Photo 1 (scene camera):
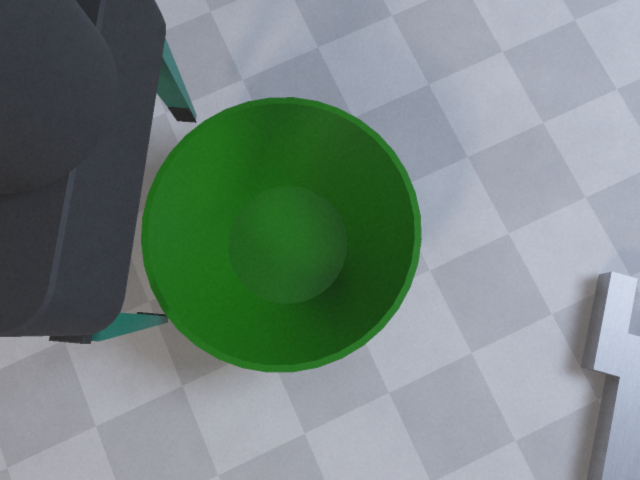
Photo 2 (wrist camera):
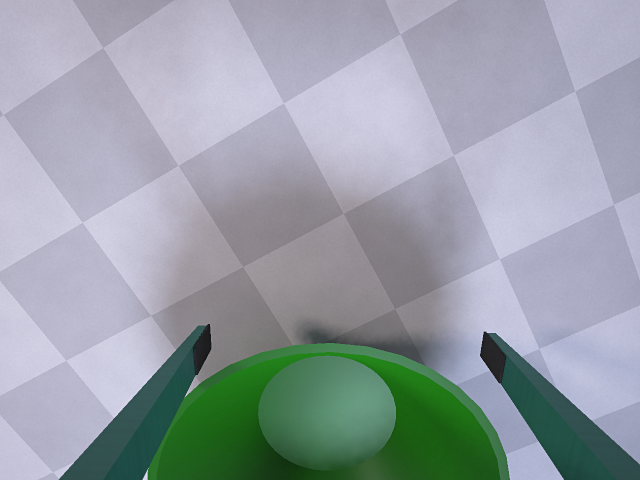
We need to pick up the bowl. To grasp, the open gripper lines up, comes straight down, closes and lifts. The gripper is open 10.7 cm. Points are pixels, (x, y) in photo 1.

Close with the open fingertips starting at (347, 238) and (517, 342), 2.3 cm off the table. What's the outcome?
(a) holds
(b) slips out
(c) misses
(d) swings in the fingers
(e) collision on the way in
d
